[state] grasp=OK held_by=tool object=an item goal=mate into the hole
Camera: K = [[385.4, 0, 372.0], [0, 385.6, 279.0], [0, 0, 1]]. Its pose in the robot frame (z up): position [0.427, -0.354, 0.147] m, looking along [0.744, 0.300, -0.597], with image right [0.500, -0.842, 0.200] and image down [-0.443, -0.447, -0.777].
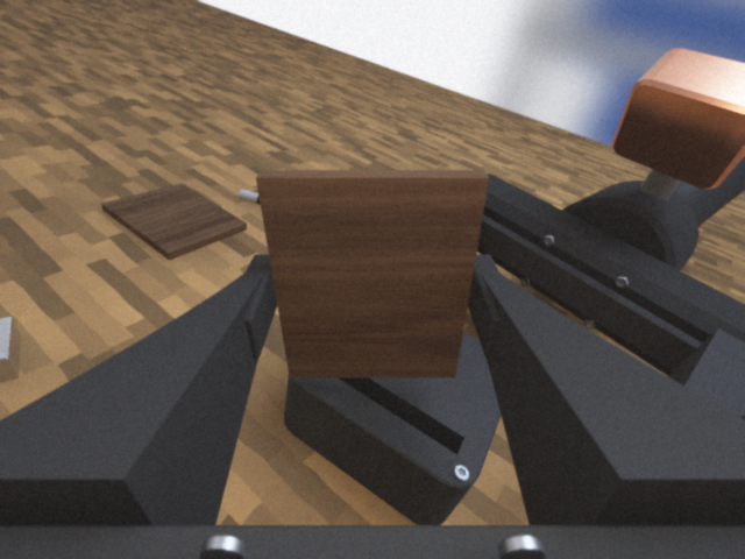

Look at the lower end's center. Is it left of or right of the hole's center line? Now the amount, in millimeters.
Left, 7.8 mm
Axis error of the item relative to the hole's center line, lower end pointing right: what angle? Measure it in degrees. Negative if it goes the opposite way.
12
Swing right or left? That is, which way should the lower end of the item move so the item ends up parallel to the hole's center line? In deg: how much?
Left, 12°
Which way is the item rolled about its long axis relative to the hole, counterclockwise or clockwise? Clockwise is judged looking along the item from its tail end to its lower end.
Counterclockwise
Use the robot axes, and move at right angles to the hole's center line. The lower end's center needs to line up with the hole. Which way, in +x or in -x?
+x
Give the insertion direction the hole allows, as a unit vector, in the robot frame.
[0.00, 0.00, -1.00]
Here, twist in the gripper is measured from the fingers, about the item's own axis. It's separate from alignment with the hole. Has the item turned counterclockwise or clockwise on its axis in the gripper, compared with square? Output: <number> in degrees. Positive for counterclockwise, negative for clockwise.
0
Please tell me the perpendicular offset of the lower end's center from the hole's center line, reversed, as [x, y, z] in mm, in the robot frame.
[2.1, -7.5, 0.0]
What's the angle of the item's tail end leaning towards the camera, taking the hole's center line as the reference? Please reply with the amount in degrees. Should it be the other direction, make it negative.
-1
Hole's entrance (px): [386, 399]
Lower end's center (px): [372, 372]
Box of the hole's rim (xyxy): [315, 352, 464, 454]
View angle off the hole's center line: 38°
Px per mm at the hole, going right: 2.8
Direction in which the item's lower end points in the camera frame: [0.00, 0.84, 0.55]
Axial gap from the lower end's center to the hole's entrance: 10.9 mm
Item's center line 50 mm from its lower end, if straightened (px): [410, 252]
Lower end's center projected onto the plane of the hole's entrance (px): [366, 391]
